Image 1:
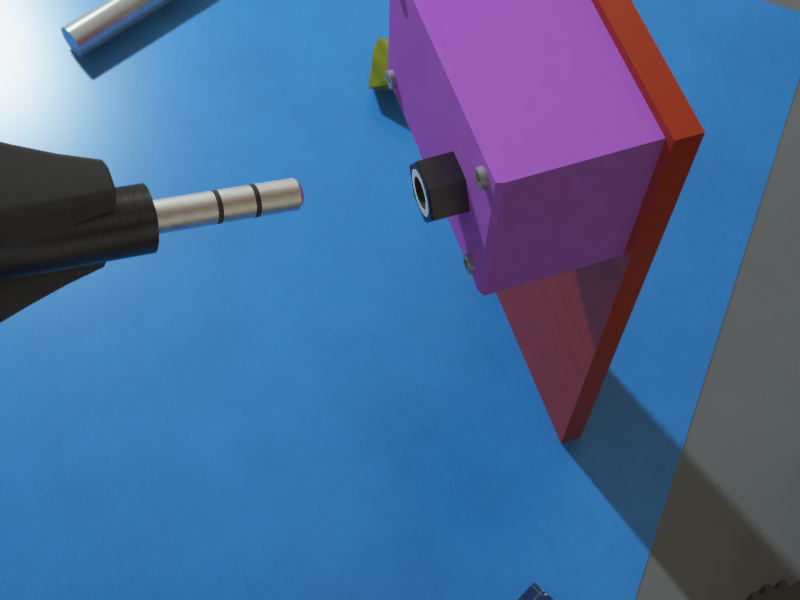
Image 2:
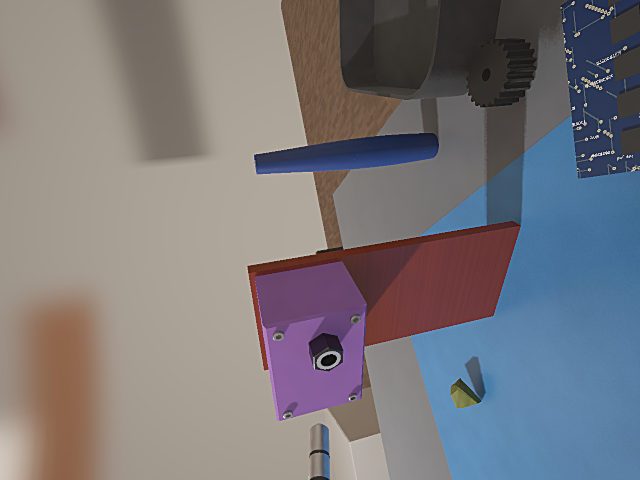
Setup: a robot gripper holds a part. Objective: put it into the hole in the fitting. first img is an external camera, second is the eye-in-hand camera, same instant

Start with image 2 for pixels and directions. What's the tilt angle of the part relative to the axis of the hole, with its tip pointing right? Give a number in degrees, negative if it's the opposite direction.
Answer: 14
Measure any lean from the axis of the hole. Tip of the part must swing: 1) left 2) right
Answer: 1
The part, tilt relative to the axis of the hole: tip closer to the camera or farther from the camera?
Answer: Farther
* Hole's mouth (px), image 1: (420, 192)
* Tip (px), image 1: (299, 193)
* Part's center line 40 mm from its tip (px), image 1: (93, 227)
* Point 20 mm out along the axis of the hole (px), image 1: (326, 218)
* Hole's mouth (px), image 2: (328, 360)
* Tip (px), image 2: (319, 427)
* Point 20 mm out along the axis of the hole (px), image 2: (344, 404)
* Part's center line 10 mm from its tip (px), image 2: (319, 458)
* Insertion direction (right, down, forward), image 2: [-0.26, -0.47, 0.84]
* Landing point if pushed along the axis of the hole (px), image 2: (303, 367)
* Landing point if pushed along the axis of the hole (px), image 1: (421, 160)
